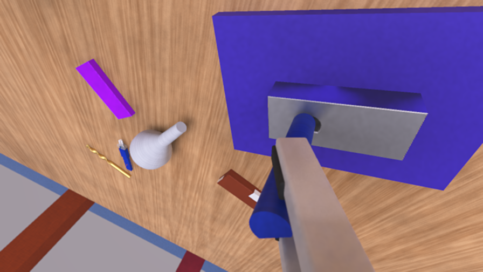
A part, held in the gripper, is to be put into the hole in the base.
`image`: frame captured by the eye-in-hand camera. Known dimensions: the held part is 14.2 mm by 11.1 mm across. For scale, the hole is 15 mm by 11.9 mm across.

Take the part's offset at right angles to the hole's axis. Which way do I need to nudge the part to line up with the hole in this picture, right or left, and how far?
Right, 3.2 mm
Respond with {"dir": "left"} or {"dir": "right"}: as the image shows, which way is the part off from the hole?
{"dir": "left"}
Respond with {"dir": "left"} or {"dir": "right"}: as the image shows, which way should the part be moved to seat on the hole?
{"dir": "right"}
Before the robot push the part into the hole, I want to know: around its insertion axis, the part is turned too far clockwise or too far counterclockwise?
Too far counterclockwise
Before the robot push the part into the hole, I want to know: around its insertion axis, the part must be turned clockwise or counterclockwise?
Clockwise
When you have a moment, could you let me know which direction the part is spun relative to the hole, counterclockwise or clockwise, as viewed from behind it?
Counterclockwise
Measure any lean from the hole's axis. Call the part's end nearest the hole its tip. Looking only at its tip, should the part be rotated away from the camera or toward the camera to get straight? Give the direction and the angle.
Toward the camera, 14°
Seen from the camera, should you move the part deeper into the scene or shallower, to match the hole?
Deeper
